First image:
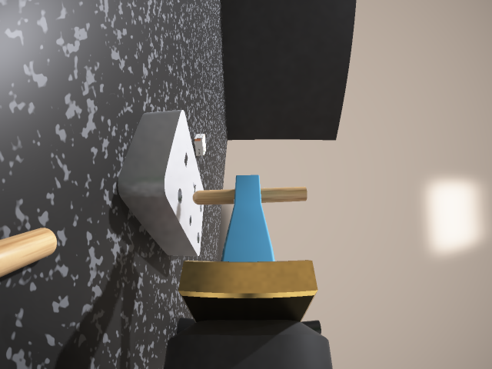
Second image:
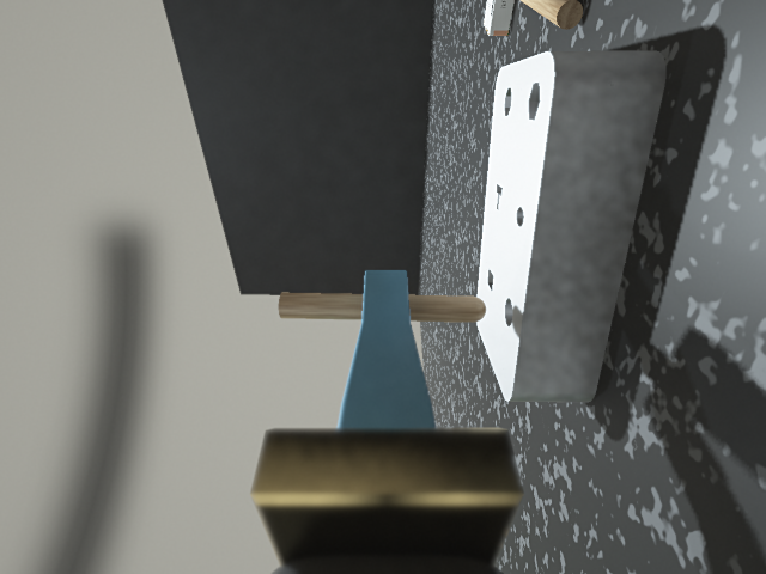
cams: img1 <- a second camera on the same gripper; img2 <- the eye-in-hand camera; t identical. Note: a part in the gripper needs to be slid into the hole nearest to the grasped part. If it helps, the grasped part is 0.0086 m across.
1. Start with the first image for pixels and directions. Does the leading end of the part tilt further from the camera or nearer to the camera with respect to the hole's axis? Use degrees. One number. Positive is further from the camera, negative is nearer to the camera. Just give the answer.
-1
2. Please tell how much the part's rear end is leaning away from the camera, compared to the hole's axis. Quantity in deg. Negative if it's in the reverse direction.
1
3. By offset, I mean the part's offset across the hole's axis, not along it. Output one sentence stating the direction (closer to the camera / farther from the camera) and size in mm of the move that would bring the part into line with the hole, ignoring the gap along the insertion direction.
Move it 1 mm closer to the camera.
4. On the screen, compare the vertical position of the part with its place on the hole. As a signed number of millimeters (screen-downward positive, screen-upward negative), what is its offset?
+1 mm
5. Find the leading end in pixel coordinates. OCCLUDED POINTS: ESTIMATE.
(192, 197)
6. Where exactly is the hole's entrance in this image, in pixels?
(180, 196)
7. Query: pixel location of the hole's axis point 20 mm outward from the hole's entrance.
(213, 195)
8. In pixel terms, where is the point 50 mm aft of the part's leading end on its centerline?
(277, 194)
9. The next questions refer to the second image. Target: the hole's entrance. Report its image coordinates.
(508, 312)
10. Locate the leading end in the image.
(485, 309)
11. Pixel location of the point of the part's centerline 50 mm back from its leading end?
(333, 306)
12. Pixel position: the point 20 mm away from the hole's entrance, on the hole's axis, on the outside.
(447, 311)
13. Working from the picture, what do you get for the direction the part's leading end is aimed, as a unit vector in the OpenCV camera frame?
[1.00, 0.02, -0.04]
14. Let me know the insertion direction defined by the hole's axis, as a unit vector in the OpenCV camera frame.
[1.00, 0.00, -0.02]
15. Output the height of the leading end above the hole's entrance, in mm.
8 mm
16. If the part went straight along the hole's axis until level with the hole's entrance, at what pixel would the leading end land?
(509, 309)
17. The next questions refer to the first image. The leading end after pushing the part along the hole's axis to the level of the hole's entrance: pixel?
(180, 198)
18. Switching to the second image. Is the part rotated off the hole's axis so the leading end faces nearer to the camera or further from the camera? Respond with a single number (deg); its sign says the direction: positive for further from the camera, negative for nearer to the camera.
-1
